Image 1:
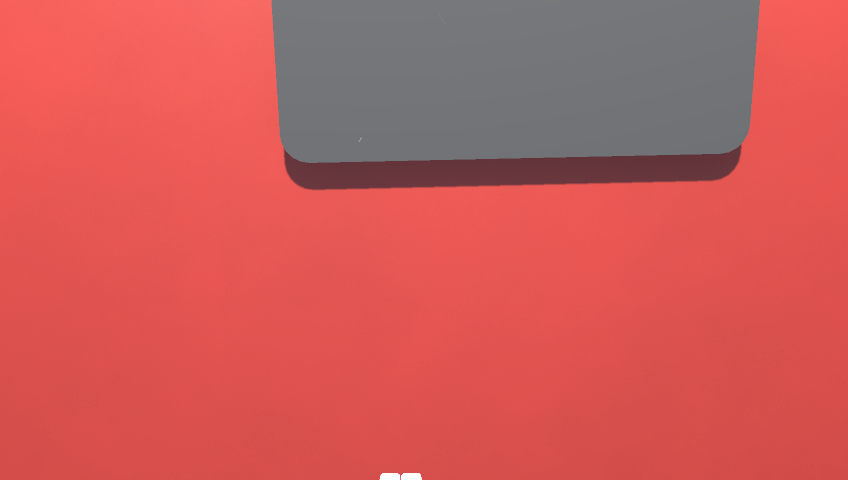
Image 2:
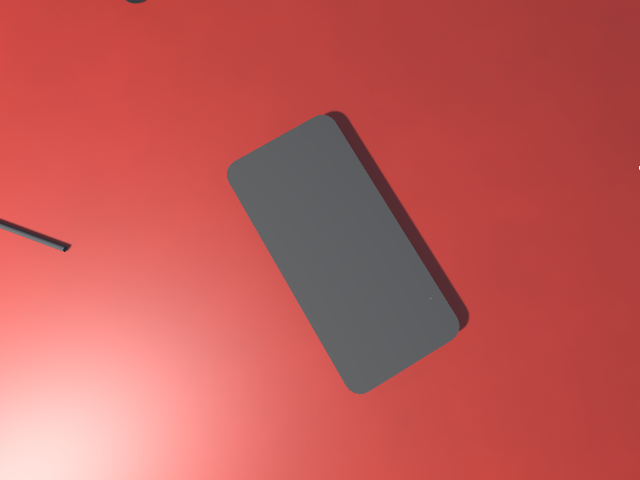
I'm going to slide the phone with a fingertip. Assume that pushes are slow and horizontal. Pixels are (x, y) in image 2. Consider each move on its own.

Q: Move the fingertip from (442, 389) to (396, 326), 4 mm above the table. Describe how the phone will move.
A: It slides along with almost no turn.

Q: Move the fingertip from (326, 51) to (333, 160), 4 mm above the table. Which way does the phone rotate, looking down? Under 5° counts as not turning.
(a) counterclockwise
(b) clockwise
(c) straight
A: c

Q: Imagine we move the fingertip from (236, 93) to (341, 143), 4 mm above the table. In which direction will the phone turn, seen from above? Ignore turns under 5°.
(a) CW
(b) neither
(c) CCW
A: a

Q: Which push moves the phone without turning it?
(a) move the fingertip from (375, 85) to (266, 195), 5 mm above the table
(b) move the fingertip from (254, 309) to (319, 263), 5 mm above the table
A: (b)

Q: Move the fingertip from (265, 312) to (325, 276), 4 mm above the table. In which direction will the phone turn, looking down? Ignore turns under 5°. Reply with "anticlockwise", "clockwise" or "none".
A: anticlockwise

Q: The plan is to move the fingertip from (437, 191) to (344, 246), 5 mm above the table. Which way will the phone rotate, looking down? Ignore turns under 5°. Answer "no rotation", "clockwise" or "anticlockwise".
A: no rotation

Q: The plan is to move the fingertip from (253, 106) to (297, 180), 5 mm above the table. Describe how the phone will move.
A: It slides along with almost no turn.

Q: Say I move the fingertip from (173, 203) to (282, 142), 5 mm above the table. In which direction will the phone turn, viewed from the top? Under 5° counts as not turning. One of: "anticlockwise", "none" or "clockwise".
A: clockwise

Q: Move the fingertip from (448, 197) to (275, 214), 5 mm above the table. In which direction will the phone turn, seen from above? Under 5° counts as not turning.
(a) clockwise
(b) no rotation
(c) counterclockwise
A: c

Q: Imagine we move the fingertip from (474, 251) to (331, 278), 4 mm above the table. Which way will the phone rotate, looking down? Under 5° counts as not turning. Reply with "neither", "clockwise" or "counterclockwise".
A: clockwise

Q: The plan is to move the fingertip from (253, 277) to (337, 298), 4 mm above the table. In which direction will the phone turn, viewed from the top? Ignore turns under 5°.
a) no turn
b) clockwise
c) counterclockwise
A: c

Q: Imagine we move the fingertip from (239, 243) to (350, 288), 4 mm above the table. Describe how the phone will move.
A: It slides, and turns counterclockwise by about 10° (seen from above).

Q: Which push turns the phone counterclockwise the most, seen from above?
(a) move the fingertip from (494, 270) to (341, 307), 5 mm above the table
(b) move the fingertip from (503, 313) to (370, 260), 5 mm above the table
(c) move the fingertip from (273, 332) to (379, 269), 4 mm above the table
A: (c)
